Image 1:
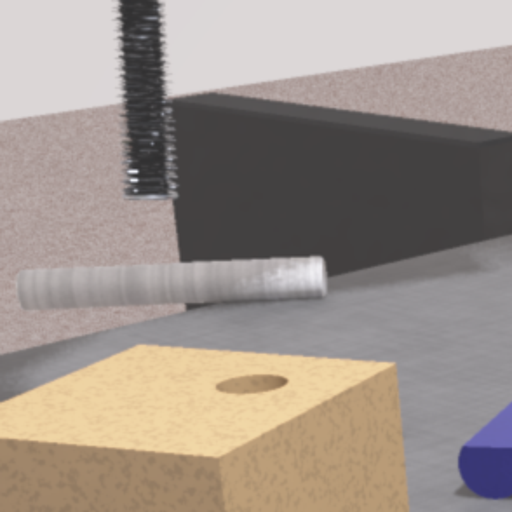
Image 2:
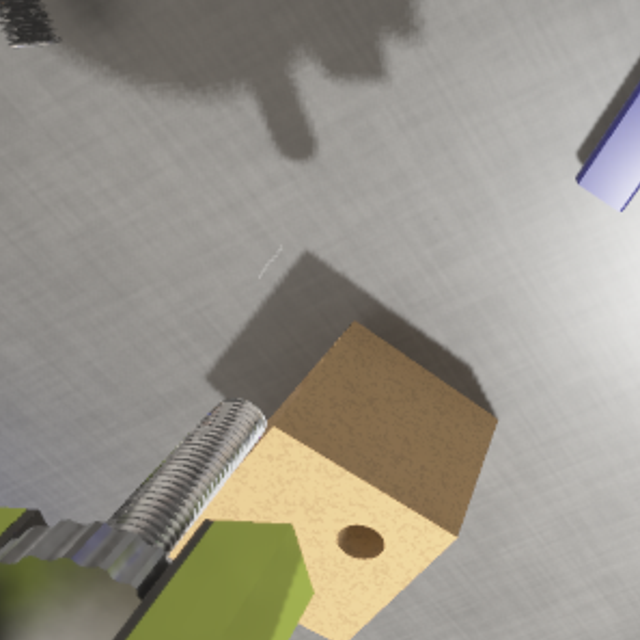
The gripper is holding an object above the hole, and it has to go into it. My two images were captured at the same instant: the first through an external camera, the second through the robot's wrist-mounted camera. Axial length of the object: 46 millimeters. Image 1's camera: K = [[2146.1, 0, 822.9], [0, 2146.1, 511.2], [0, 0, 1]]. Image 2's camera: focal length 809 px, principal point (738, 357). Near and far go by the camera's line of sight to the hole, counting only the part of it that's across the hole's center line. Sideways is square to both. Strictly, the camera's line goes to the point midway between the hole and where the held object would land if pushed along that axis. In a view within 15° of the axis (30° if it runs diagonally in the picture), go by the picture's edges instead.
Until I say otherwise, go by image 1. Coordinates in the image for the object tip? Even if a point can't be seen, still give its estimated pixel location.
(150, 198)
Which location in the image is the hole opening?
(252, 384)
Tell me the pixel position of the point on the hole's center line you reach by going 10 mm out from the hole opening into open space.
(243, 308)
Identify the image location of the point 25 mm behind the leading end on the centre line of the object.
(140, 18)
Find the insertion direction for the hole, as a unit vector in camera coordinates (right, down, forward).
[0.02, 0.94, 0.33]
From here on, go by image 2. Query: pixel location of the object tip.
(239, 419)
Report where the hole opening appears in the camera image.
(360, 542)
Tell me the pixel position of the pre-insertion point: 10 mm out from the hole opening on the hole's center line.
(342, 578)
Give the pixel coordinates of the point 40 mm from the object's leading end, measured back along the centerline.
(92, 592)
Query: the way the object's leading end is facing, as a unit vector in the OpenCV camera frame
[-0.14, -0.41, 0.90]
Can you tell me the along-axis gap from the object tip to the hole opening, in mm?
17.7 mm
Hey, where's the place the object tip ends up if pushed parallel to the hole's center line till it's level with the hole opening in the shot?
(287, 362)
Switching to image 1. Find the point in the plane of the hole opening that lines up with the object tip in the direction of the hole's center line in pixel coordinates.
(165, 318)
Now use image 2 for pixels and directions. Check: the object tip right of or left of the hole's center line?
left
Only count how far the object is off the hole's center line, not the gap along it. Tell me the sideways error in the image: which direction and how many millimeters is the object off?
Left, 27.7 mm
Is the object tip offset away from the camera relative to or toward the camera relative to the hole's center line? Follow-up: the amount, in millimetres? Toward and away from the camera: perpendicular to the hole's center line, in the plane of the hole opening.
toward, 31.5 mm
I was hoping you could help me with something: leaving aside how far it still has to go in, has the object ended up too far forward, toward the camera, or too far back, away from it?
forward
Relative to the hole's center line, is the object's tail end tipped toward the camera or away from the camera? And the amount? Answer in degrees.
toward, 7.0°
